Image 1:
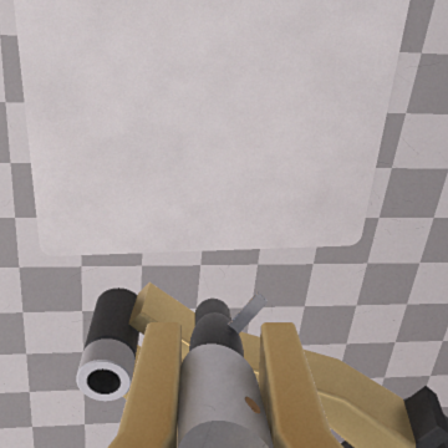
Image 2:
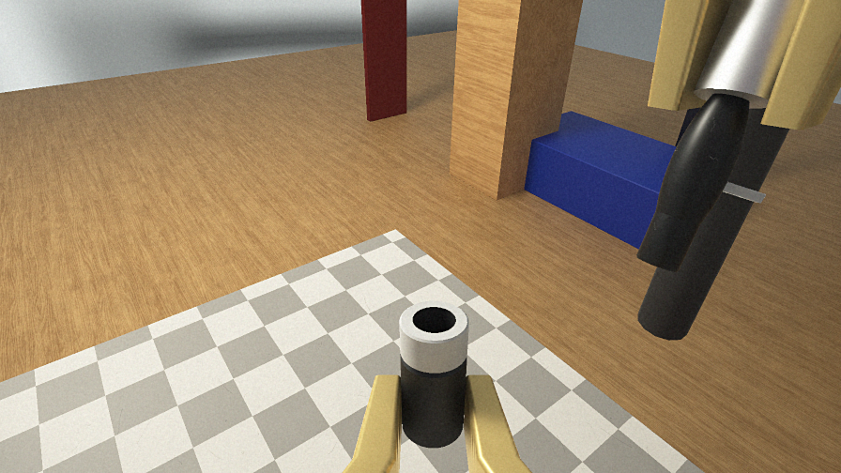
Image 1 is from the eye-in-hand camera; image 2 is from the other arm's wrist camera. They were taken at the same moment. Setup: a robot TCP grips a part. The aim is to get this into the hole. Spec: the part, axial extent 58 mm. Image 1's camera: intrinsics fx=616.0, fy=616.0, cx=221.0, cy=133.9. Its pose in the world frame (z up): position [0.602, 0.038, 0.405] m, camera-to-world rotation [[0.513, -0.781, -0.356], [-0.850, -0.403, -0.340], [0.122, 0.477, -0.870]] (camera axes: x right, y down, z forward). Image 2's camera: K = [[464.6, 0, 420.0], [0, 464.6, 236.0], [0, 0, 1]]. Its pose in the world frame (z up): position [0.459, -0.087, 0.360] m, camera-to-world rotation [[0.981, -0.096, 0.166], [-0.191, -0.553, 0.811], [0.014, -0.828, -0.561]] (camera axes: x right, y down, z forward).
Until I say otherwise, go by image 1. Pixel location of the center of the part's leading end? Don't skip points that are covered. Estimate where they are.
(212, 315)

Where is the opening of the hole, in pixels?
(103, 381)

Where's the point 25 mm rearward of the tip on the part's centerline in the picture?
(217, 361)

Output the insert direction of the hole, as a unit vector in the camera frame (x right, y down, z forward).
[-0.01, -0.41, 0.91]

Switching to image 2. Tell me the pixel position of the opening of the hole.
(434, 319)

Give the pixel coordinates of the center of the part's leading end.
(656, 264)

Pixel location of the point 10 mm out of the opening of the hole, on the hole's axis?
(434, 278)

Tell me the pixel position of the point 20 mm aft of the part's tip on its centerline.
(699, 167)

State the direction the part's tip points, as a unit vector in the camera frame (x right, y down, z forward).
[-0.30, 0.93, 0.22]

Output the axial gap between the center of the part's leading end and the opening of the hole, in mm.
13.1

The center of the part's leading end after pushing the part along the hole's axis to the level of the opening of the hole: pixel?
(642, 318)

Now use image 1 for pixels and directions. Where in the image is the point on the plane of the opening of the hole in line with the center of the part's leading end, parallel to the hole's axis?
(212, 279)

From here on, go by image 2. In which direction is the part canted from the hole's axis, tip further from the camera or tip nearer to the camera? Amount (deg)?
17 degrees nearer

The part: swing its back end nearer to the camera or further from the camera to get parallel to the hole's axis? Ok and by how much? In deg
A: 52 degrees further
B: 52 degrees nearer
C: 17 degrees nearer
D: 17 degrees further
C

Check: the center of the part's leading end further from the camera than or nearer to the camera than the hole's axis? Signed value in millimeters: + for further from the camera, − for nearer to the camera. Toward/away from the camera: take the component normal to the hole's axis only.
13.4

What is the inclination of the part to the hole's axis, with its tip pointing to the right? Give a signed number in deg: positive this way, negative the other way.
-13

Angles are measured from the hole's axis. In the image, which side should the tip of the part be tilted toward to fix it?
Right

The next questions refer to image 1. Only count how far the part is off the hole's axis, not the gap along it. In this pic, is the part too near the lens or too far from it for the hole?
Too near

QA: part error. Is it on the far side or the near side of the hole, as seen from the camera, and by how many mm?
Near side, 36.8 mm
